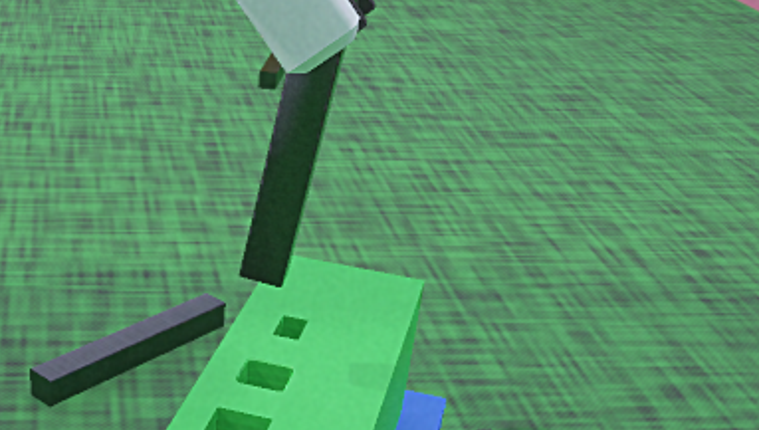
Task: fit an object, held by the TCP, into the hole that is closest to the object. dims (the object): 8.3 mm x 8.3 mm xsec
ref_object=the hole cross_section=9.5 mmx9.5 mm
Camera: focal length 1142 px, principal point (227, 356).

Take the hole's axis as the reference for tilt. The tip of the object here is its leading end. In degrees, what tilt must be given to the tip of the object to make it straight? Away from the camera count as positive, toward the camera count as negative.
+4°
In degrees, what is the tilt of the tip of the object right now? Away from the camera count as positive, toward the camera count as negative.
-4°
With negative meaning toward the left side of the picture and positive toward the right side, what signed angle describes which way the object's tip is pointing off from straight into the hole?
-8°
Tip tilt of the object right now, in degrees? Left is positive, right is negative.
+8°
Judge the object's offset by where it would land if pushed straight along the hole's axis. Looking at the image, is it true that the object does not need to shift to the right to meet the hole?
No
